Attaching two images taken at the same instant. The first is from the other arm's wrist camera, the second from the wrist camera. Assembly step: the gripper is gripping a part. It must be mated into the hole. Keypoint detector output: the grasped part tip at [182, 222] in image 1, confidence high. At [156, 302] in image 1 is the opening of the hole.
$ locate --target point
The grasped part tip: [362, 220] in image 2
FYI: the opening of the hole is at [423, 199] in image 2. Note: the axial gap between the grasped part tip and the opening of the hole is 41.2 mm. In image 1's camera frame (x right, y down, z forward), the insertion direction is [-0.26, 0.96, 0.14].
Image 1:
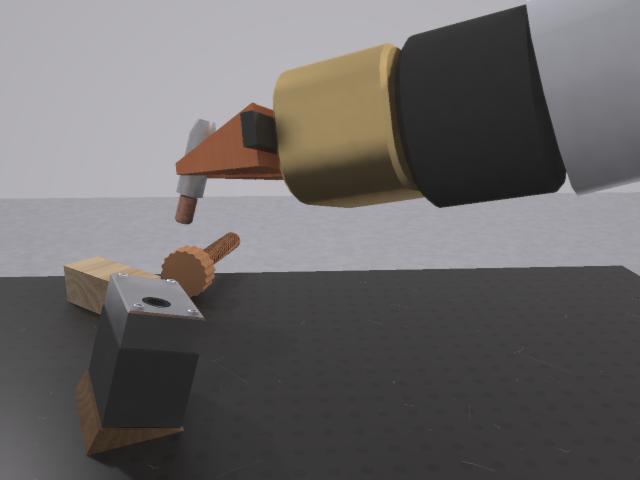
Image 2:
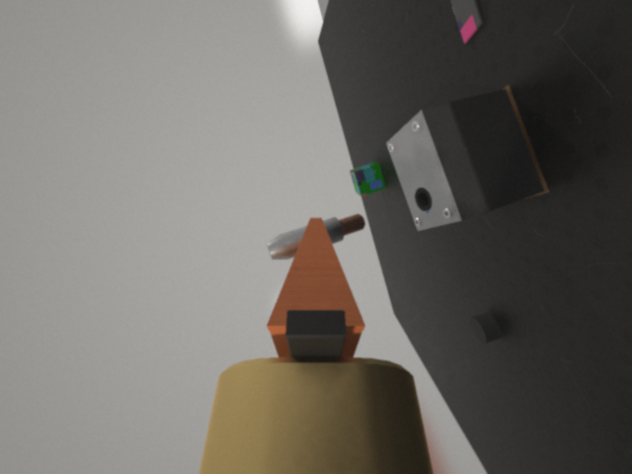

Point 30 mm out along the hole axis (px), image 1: [170, 243]
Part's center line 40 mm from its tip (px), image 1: [201, 141]
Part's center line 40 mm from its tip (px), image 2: [289, 245]
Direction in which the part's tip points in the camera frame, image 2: [0.92, -0.31, 0.25]
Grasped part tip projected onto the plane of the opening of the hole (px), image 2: [427, 199]
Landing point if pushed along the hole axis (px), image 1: [164, 303]

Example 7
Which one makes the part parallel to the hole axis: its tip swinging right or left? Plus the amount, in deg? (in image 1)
0°
